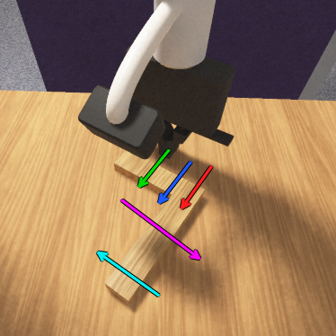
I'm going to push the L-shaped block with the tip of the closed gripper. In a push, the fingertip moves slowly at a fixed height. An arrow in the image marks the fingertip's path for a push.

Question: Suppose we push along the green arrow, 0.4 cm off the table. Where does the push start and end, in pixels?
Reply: From [168, 150] to [139, 186]

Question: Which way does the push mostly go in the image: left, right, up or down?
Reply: down

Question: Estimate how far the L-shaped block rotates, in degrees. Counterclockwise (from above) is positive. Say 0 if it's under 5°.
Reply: 15
